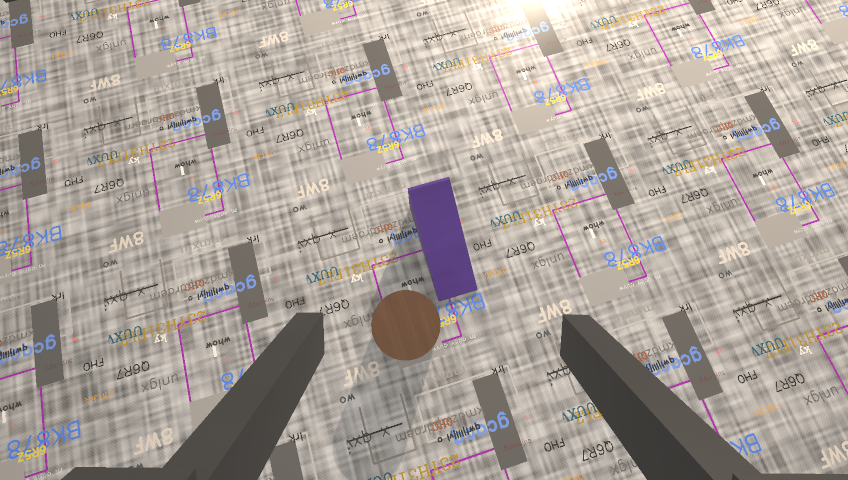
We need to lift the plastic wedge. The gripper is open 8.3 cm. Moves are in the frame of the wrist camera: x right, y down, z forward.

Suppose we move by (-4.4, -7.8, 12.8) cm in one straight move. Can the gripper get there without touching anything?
Yes.

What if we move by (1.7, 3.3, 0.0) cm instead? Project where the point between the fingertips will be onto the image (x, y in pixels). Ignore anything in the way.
(492, 428)

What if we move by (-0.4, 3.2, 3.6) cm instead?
(430, 387)

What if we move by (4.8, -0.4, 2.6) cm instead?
(555, 310)

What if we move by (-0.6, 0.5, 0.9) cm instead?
(426, 341)

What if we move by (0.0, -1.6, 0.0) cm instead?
(442, 287)

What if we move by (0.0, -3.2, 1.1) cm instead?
(441, 241)

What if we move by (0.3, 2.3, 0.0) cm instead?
(451, 399)
